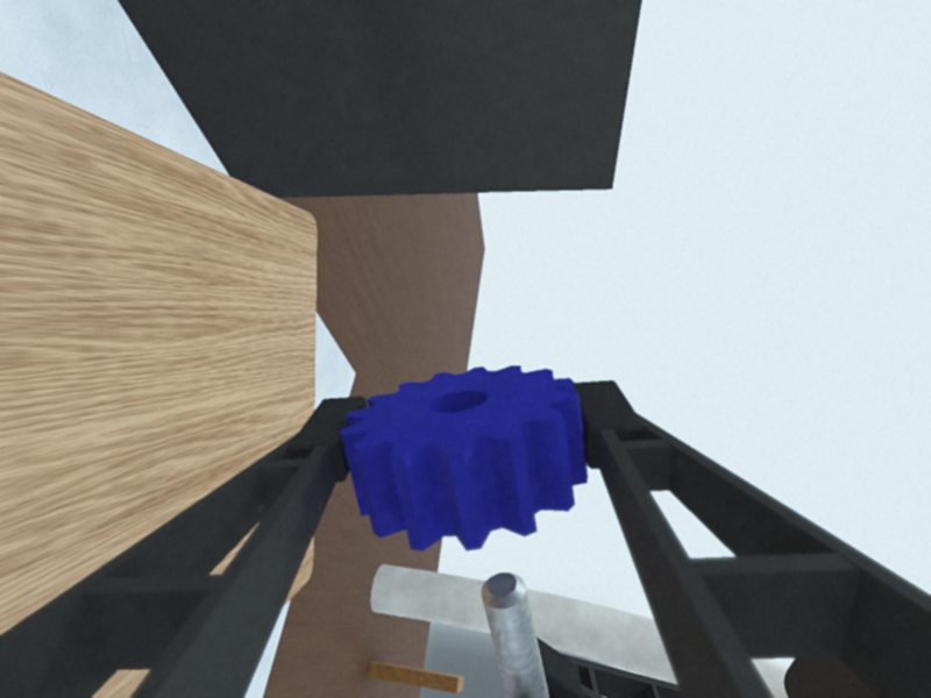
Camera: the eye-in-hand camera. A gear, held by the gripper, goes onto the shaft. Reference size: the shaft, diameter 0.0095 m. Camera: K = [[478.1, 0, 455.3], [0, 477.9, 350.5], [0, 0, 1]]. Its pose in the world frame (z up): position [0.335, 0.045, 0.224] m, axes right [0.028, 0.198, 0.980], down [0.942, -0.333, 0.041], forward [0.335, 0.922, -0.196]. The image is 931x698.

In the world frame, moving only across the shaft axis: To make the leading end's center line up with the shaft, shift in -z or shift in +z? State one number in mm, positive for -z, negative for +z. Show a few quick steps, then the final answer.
Move right ≈ 1.0 mm, along [-0.18, 0.29, 0.94]
Move away from the camera ≈ 4.1 mm, along [0.03, 0.96, -0.29]
z: 1.0 × 0.94 + 4.1 × -0.29 = -0.2 mm
So: 0.2
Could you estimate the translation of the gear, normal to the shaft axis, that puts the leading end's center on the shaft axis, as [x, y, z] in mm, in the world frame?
[0.0, 4.2, -0.3]
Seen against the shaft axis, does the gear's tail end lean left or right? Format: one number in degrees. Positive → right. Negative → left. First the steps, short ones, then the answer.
Leading end at [471, 478]
10 mm back along its center line: [462, 426]
If it were straight, that would be at [460, 429]
The difference has a component of 2.8 px right
At about 5.74 px/mm, that's 2.8 / 5.74 = 0.5 mm
Its tail end leans asin(0.5 / 10) = 3° that way, so its leading end points left
So: 3
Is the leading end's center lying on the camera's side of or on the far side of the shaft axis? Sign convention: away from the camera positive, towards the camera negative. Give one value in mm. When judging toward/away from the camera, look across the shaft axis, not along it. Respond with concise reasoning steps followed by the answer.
Leading end at [471, 478], shaft at [501, 583]
Gap along the axis ≈ 29.0 mm
Pushed straight on, it lands at [501, 600]
Its miss has a component of 16.2 px towards the camera
Scale that way ≈ 3.95 px/mm
Offset = 16.2 / 3.95 = 4.1 mm
So: -4.1
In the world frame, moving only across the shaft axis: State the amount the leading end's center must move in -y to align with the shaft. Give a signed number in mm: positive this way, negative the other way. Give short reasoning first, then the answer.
Move right ≈ 1.0 mm, along [-0.18, 0.29, 0.94]
Move away from the camera ≈ 4.1 mm, along [0.03, 0.96, -0.29]
y: 1.0 × 0.29 + 4.1 × 0.96 = 4.2 mm
So: -4.2
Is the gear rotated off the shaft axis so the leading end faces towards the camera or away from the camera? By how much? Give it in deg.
Towards, 5°
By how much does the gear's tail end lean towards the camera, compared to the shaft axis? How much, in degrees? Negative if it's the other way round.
-5
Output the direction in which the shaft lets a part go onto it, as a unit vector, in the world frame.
[0.98, 0.02, 0.18]
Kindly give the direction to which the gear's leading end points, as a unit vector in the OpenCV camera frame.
[0.17, 0.96, 0.23]
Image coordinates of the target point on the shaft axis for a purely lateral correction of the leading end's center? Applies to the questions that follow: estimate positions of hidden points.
[474, 464]
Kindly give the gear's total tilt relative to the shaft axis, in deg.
6°
